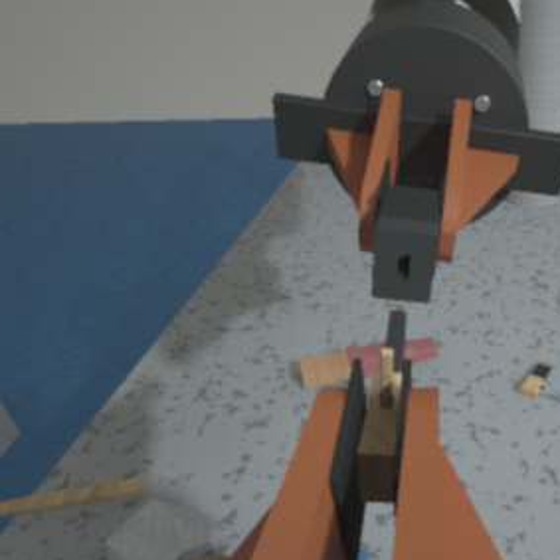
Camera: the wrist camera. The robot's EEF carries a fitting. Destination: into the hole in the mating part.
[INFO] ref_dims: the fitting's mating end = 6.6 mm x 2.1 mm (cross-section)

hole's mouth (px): (403, 267)
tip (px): (399, 316)
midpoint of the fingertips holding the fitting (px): (386, 410)
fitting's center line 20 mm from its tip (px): (390, 388)
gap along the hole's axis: 22.4 mm
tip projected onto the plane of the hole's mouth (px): (406, 258)
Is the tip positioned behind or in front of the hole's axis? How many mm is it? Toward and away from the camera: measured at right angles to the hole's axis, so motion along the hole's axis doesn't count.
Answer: 2.8 mm in front
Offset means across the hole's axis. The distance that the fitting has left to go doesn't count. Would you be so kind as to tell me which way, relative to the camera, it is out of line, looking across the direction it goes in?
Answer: Toward the camera
